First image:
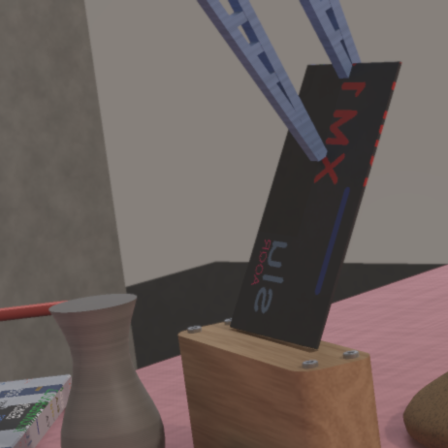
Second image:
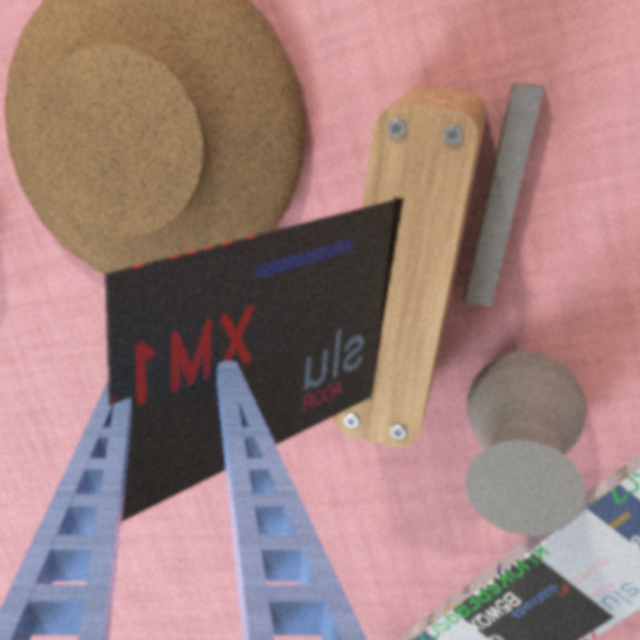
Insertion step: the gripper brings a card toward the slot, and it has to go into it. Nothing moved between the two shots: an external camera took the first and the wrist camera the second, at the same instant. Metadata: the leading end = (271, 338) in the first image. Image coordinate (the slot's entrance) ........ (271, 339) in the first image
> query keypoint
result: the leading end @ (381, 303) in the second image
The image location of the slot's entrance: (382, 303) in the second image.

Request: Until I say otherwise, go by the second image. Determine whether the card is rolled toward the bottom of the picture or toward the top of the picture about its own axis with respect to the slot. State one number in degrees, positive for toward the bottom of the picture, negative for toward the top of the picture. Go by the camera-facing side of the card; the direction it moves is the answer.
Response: -3
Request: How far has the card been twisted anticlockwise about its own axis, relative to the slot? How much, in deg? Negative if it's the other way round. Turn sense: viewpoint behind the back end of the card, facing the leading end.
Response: 3
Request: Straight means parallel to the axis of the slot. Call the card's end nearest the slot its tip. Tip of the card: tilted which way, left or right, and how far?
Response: 25° to the right
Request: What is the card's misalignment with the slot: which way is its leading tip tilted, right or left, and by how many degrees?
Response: Right, 25 degrees
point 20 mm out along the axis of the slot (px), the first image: (263, 273)
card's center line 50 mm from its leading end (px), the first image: (319, 177)
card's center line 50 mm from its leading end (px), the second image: (243, 356)
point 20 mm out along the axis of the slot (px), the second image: (368, 332)
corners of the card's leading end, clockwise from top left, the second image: (391, 205), (394, 206), (372, 392), (370, 391)
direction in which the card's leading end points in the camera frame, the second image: [0.76, -0.24, 0.60]
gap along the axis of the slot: 0 mm
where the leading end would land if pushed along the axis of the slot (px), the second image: (381, 302)
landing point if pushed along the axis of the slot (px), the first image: (271, 339)
